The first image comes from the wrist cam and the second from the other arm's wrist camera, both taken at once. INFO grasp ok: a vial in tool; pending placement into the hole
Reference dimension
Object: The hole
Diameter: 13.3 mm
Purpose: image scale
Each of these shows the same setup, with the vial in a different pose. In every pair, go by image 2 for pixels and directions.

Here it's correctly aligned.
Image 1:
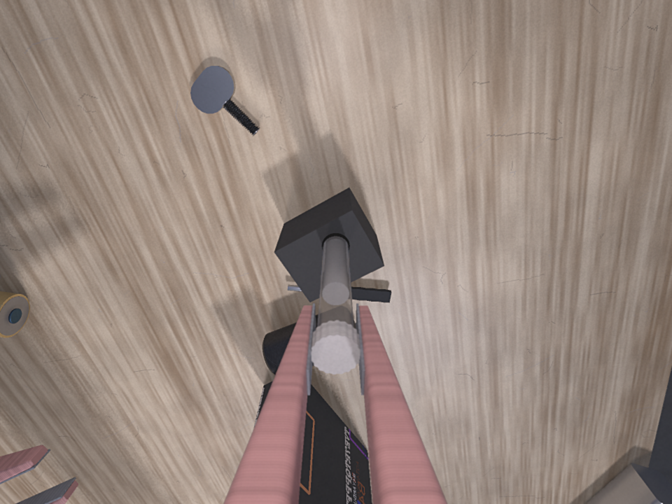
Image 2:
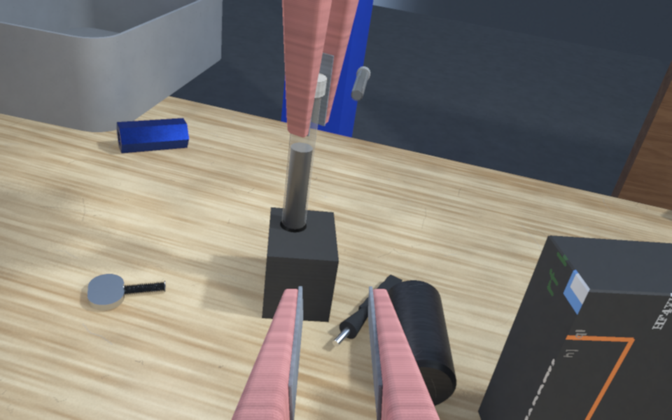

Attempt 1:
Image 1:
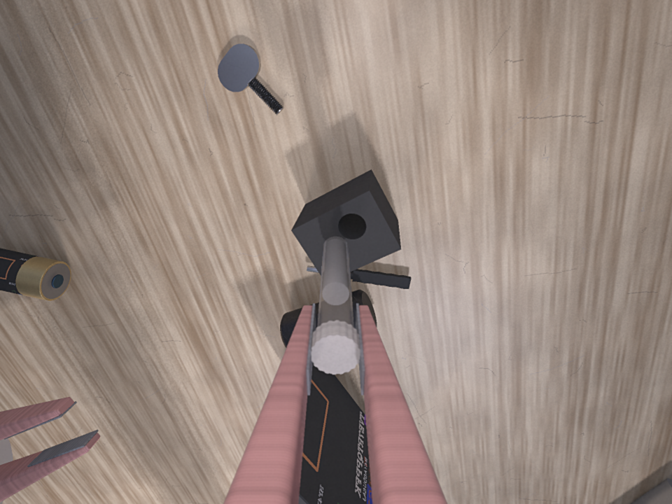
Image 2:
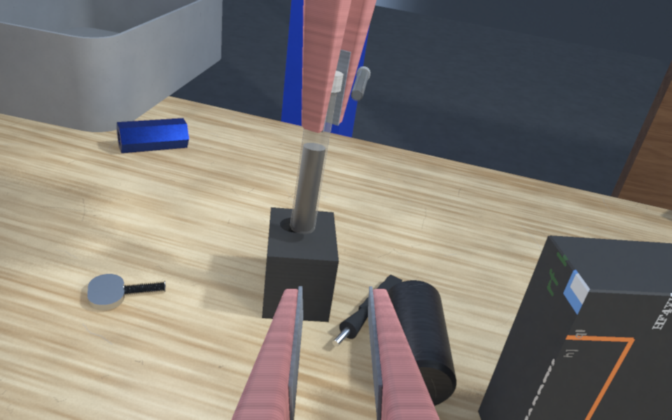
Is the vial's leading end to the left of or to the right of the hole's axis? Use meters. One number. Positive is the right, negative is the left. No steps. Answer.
0.0044

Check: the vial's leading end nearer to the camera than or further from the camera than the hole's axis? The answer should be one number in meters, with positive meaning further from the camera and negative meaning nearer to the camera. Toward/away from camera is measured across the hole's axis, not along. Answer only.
-0.0101
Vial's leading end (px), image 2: (302, 228)
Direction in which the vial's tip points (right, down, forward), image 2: [-0.16, 0.89, 0.42]
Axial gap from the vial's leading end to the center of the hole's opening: 0.0052 m

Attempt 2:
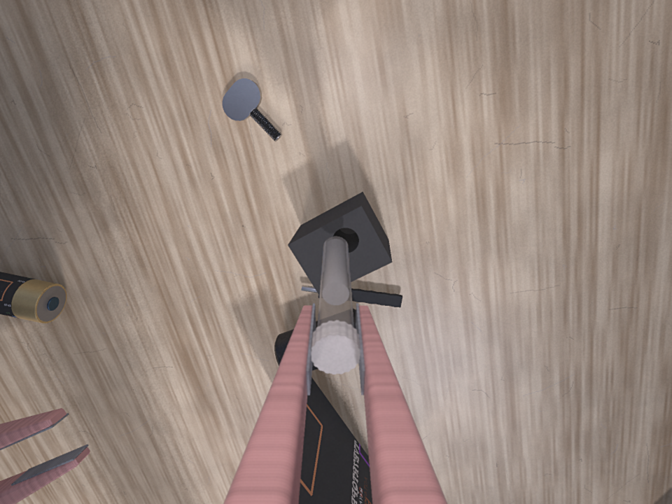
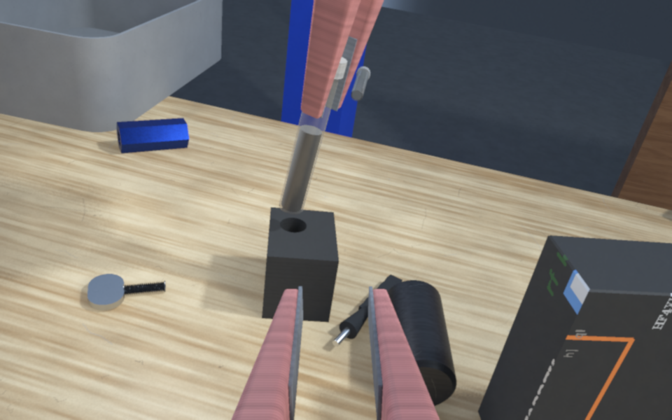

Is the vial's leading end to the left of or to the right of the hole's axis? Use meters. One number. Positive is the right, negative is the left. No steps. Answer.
-0.0022

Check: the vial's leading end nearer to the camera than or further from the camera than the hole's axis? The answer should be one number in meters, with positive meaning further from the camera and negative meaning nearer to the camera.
-0.0033
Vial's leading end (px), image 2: (290, 208)
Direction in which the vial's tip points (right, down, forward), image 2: [-0.26, 0.84, 0.48]
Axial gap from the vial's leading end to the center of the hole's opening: 0.0114 m

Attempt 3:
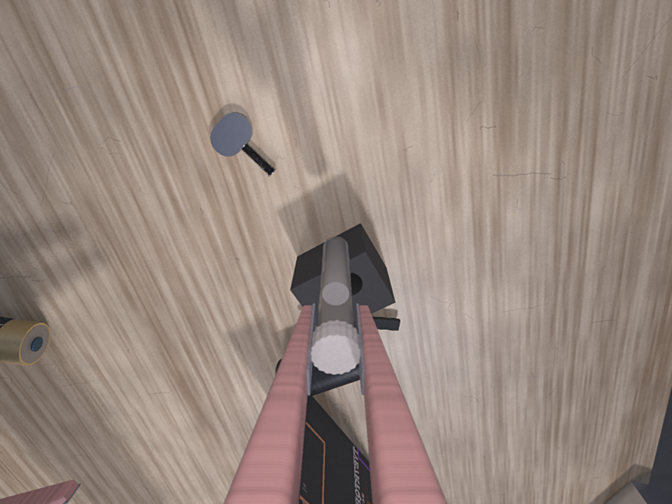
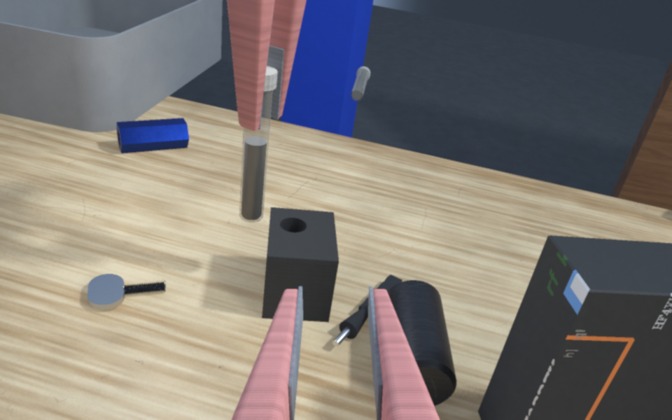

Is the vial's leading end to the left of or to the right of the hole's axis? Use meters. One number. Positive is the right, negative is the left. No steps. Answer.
-0.0209

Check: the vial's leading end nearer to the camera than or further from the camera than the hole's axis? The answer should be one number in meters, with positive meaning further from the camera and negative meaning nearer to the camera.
0.0042
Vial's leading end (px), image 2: (251, 216)
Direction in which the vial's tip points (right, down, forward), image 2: [-0.13, 0.85, 0.52]
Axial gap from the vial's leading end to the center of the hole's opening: 0.0002 m

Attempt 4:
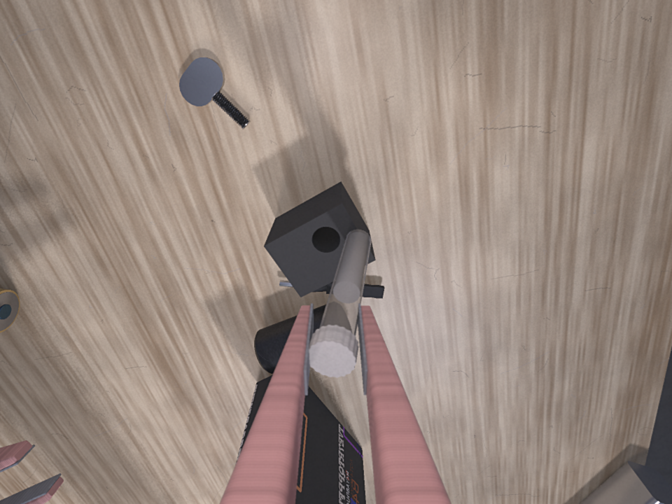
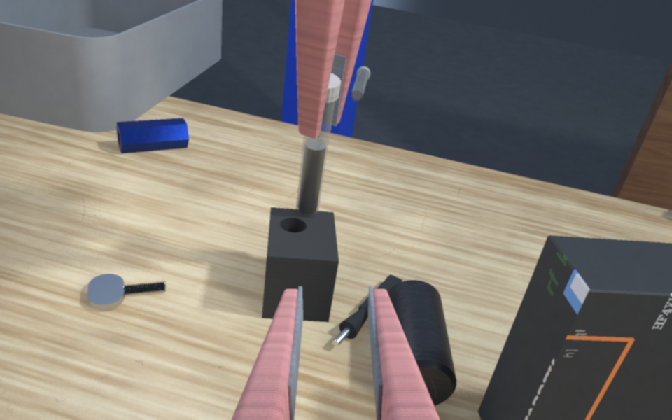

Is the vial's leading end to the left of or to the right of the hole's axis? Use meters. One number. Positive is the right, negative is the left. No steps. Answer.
0.0060

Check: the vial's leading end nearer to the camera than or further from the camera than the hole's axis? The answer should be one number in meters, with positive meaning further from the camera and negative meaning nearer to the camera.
0.0138
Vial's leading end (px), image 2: (307, 209)
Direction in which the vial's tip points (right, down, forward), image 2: [-0.13, 0.74, 0.66]
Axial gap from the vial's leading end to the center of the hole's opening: 0.0014 m

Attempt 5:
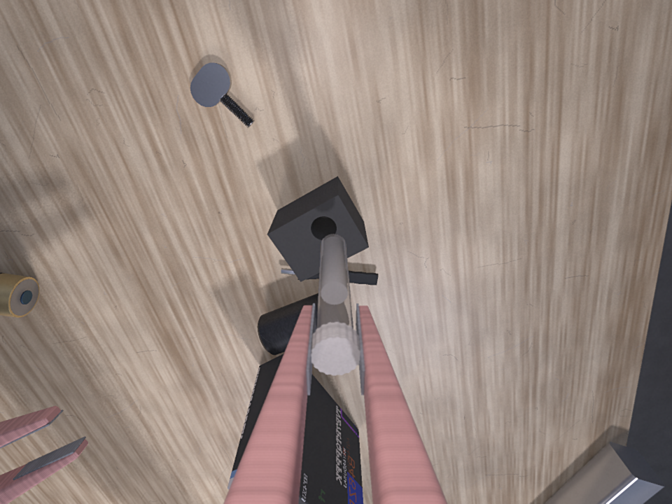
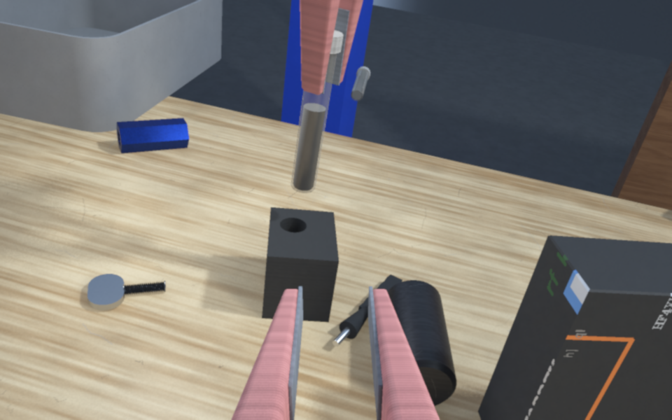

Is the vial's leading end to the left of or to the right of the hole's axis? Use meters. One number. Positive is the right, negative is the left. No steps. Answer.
0.0025

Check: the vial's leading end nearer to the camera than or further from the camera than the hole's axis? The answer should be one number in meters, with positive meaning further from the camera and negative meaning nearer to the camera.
0.0044
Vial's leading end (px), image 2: (302, 187)
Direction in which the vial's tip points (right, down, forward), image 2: [-0.16, 0.84, 0.51]
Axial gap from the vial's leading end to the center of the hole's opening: 0.0191 m
